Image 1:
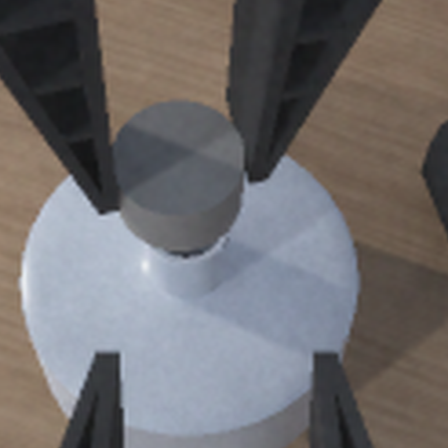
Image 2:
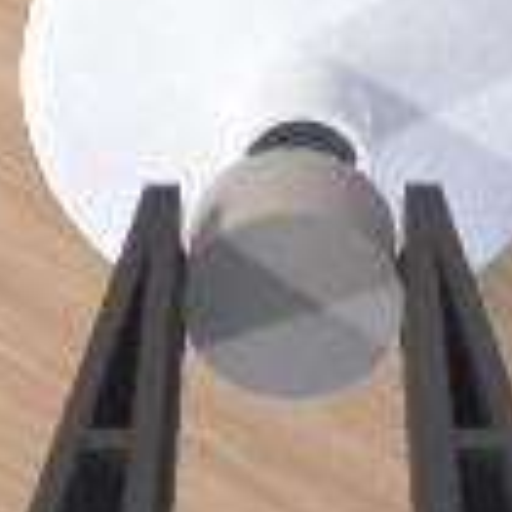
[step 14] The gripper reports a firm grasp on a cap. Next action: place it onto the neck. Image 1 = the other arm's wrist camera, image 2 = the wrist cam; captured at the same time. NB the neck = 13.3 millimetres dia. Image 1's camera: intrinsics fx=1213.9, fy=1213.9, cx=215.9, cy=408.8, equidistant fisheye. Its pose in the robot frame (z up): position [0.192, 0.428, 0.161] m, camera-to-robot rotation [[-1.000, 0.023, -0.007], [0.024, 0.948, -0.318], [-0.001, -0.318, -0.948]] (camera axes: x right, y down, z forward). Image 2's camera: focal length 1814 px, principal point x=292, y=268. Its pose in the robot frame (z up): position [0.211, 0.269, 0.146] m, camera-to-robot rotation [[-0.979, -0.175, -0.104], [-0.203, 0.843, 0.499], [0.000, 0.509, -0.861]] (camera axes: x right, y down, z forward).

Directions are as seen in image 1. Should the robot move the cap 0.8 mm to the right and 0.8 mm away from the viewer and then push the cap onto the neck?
Yes. It's already straight, so go ahead.
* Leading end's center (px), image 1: x=179, y=195
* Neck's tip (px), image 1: x=186, y=225
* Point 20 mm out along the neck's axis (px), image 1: x=183, y=158
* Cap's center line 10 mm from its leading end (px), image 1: x=177, y=160
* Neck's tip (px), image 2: x=302, y=173
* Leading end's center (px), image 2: x=292, y=239
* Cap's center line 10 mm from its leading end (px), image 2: x=292, y=300
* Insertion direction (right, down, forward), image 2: [0.00, -0.51, 0.86]
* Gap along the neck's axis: 11.0 mm
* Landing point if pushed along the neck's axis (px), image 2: x=292, y=180
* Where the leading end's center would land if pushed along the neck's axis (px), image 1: x=181, y=230
